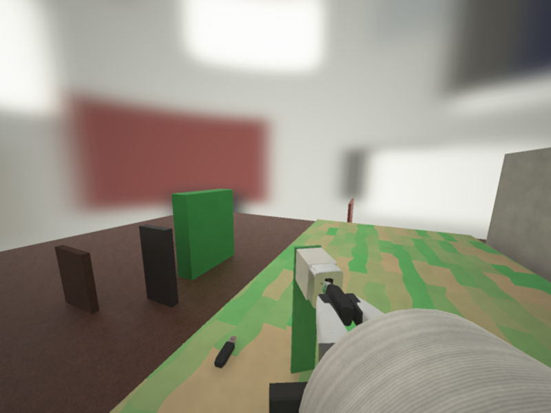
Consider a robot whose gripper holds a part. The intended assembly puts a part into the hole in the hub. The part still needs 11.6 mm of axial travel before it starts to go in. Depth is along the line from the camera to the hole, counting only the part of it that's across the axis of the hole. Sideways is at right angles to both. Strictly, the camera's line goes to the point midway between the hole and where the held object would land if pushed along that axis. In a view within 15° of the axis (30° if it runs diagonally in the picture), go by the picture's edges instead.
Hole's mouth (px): (328, 282)
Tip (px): (327, 286)
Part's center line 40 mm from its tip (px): (344, 313)
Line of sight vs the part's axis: 26 degrees
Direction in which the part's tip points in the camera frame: [-0.04, -0.02, 1.00]
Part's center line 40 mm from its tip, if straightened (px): (355, 322)
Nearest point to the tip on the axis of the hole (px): (335, 290)

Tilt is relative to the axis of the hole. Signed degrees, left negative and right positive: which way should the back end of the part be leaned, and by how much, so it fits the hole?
+2°

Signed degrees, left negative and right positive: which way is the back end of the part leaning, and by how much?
-2°

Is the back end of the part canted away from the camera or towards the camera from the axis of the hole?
Towards

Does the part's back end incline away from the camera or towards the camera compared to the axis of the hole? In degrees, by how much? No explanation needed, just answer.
Towards, 14 degrees

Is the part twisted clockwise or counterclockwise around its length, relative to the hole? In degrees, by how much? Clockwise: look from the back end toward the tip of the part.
Hard to tell from this view: somewhere between 22 degrees clockwise and 8 degrees counterclockwise. I'd look again from closer, or from another side.

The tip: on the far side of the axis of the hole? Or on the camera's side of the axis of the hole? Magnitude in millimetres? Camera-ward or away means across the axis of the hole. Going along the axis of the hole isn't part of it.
Camera's side, 7.2 mm

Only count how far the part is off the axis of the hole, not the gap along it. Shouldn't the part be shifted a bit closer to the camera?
No
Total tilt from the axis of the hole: 14 degrees
